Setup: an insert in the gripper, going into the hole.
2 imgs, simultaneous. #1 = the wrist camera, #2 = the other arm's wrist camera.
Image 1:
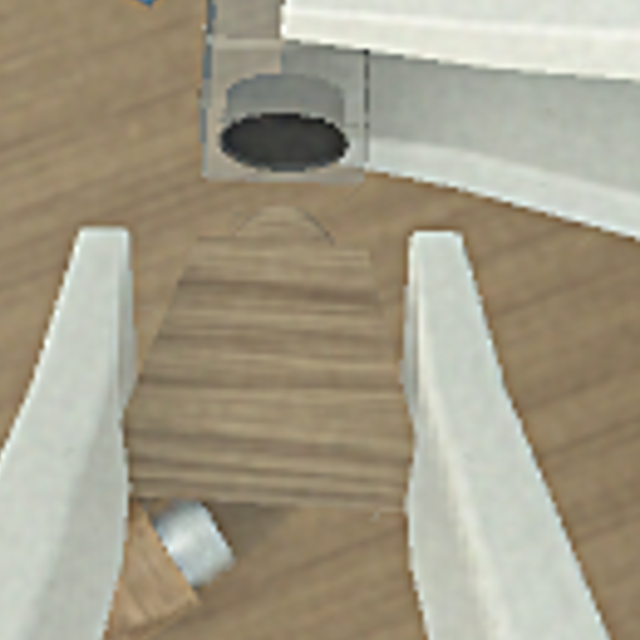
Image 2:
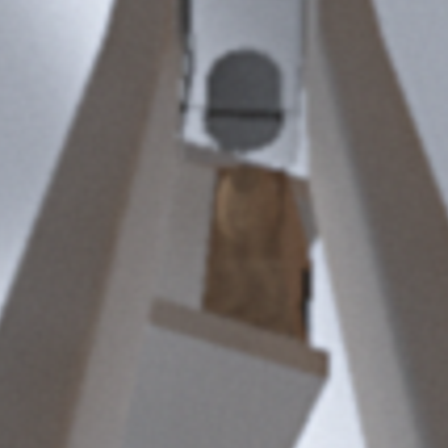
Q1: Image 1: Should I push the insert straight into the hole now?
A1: No. Swing the insert's tail end 3 deg nearer to the camera, pivoting on its tip. Then push it straight in.

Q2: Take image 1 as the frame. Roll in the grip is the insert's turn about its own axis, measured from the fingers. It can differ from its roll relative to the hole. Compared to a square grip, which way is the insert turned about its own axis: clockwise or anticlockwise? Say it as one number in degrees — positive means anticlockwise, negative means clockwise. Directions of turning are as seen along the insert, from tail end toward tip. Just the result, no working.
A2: 0
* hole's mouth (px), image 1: (283, 143)
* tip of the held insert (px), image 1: (284, 216)
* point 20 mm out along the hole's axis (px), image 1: (275, 313)
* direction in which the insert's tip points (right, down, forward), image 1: [0.07, -0.84, 0.54]
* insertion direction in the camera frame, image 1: [0.05, -0.81, 0.58]
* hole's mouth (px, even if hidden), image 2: (243, 117)
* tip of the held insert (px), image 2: (246, 177)
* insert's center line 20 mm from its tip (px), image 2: (252, 298)
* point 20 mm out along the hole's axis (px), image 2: (242, 246)
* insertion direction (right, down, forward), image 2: [0.01, -0.86, -0.51]
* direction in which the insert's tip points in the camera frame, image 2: [-0.04, -0.85, -0.53]
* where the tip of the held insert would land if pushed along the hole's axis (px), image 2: (246, 120)
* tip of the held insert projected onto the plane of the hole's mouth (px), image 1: (287, 145)
